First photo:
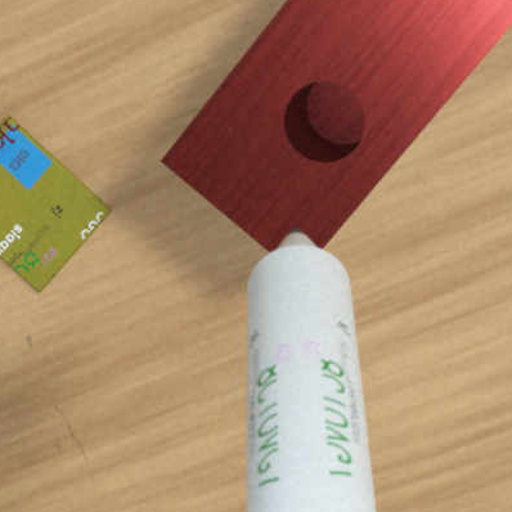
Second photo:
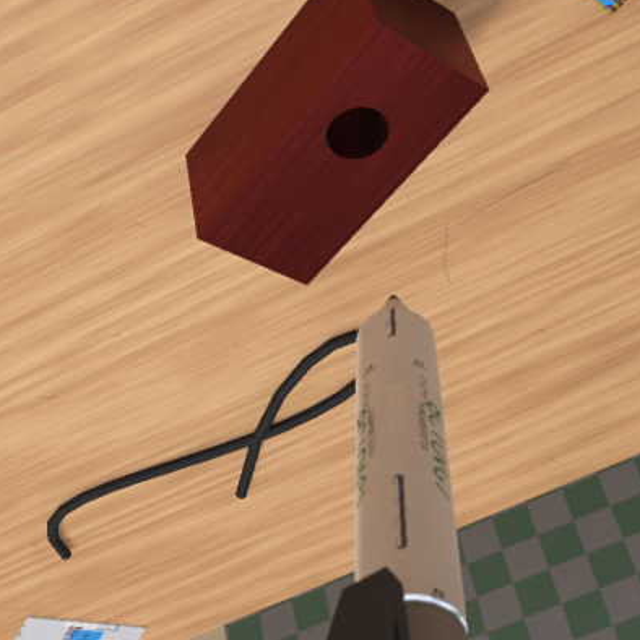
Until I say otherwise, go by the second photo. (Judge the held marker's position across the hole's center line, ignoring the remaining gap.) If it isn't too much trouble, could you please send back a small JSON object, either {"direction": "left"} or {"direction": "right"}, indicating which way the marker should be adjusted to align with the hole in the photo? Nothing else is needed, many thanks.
{"direction": "right"}
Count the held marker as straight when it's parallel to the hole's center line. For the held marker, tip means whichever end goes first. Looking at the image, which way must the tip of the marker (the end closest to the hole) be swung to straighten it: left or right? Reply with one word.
left
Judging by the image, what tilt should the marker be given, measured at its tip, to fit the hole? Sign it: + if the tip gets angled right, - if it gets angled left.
-6°
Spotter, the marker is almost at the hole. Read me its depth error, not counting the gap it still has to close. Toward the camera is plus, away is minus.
+11.6 mm
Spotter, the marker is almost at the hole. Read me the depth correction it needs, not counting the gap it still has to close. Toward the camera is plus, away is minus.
-11.6 mm
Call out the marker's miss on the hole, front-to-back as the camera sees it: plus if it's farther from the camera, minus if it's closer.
-11.6 mm
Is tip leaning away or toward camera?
away
